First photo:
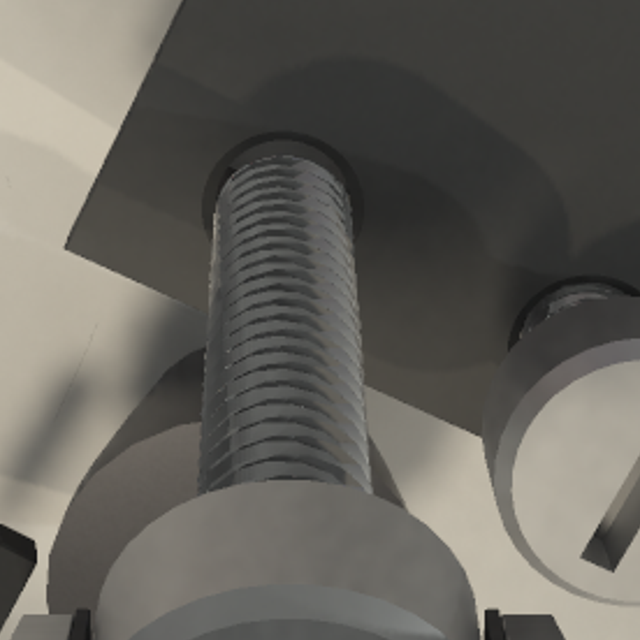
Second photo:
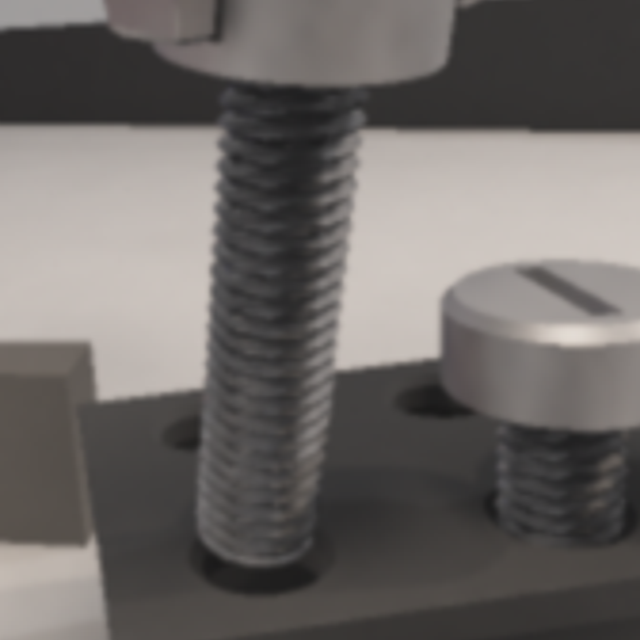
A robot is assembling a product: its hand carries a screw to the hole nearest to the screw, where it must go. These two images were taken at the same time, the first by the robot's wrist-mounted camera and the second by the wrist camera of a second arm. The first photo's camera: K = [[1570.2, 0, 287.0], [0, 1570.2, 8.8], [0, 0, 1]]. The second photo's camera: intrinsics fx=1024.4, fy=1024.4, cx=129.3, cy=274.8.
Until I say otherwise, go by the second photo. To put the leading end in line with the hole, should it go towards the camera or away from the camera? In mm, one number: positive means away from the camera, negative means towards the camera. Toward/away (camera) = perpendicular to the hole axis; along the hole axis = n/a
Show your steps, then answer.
The second photo: leading end at (255, 529), hole at (261, 553)
The first photo: leading end at (282, 210), hole at (282, 209)
Let g be the gap along the axis, d the offset away from the second photo's camera, and s the offset to the right in the second photo
s ≈ -0.8 mm
In the second photo it looks 3.9 mm out along the axis: 0.85 g + 0.53 d = 3.9
In the first photo it looks 0.1 mm out along the axis: 0.34 g - 0.76 d + 0.56 s = 0.1
Solving: g = 3.9 mm, d = 1.0 mm
Answer: -1.0

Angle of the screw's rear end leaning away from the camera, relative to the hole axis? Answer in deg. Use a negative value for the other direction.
-9

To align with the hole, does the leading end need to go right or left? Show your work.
Leading end at (255, 529), hole at (261, 553)
Gap along the axis ≈ 3.9 mm
Pushed straight in, it lands at (256, 550)
Its miss has a component of 4.9 px left
Scale that way ≈ 6.05 px/mm
Offset = 4.9 / 6.05 = 0.8 mm
Answer: right

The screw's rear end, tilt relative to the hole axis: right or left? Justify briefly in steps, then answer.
Leading end at (255, 529)
50 mm back along its center line: (279, 254)
If it were straight, that would be at (235, 238)
The difference has a component of 41.9 px right
At about 6.8 px/mm, that's 41.9 / 6.8 = 6.2 mm
Its rear end leans asin(6.2 / 50) = 7° that way, so its leading end points left
Answer: right
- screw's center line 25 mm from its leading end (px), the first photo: (283, 309)
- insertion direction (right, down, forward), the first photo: [0.00, -0.22, 0.98]
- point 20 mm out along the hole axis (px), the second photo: (254, 443)
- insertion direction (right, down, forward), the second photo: [0.09, 0.95, 0.28]
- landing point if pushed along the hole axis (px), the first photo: (282, 201)

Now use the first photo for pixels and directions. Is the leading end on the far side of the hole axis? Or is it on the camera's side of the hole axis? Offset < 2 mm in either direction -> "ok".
ok

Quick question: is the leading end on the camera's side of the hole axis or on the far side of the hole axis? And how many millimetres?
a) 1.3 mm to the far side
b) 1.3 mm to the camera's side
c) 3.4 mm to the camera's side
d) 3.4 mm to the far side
b
